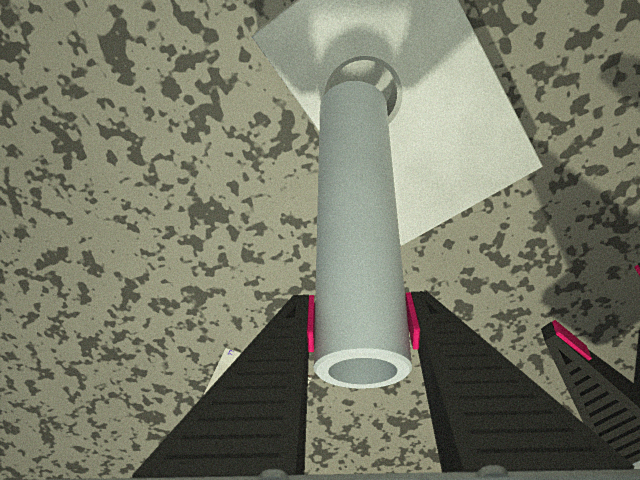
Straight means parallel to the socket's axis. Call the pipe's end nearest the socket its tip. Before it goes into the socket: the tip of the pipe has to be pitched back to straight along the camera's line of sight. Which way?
Away from the lens
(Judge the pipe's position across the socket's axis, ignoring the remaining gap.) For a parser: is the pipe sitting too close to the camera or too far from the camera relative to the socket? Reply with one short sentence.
It is too far from the camera.
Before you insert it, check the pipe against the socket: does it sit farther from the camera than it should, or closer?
Farther
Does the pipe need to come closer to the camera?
Yes.
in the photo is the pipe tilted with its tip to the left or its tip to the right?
right
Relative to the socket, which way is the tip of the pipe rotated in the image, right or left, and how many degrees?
Right, 5.4 degrees
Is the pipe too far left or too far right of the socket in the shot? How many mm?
Left, 4.7 mm
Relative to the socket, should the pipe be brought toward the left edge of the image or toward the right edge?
It should be brought toward the right edge.
